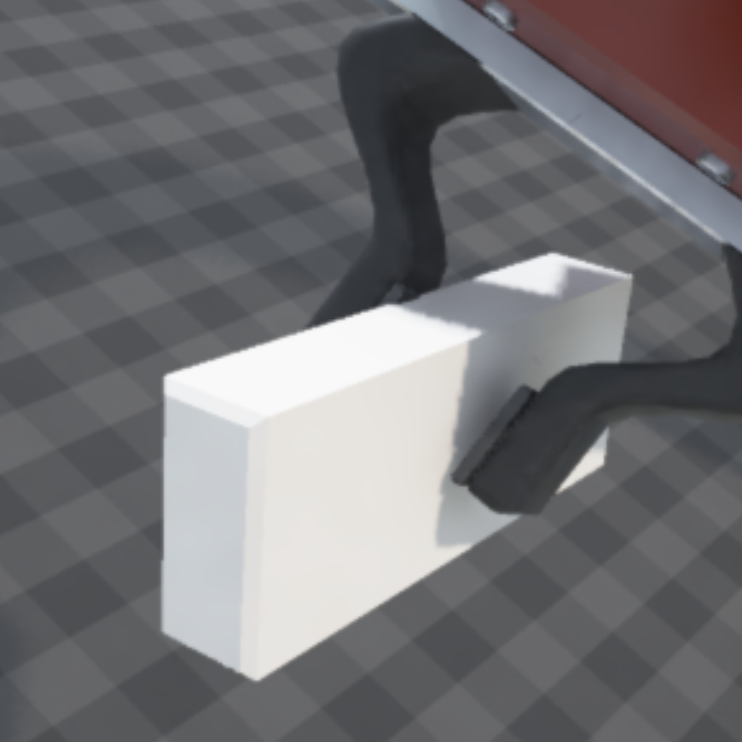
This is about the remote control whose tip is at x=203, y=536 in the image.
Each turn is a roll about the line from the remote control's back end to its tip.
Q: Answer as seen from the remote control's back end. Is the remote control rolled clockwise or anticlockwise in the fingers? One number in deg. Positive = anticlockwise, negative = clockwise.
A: -21.2
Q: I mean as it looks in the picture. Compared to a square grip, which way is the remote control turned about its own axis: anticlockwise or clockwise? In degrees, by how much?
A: Anticlockwise, 21.2°
